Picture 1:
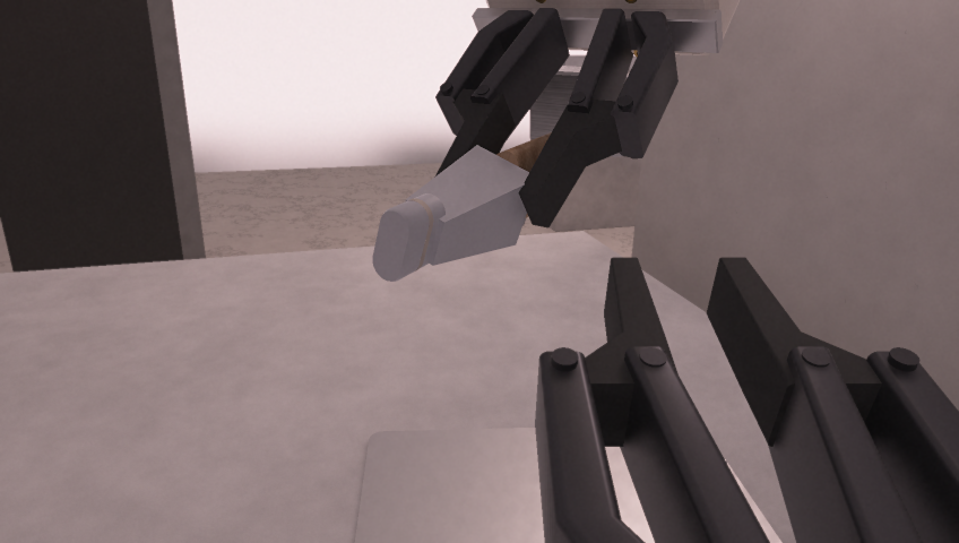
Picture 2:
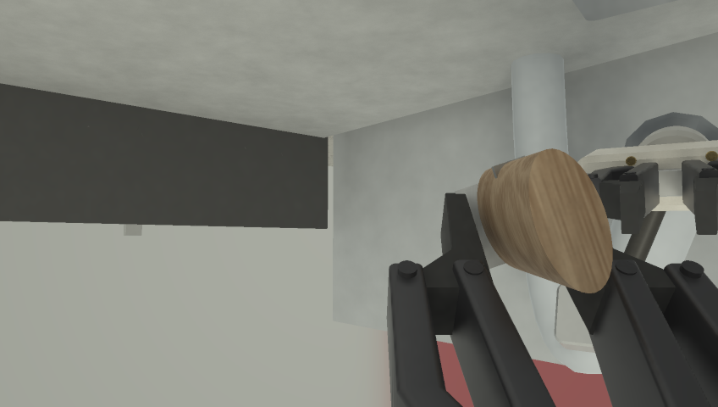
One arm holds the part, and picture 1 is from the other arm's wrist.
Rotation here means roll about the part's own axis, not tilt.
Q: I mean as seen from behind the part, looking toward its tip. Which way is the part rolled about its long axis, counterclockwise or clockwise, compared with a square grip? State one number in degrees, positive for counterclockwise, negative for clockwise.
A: 19
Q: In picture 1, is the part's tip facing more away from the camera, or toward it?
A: toward
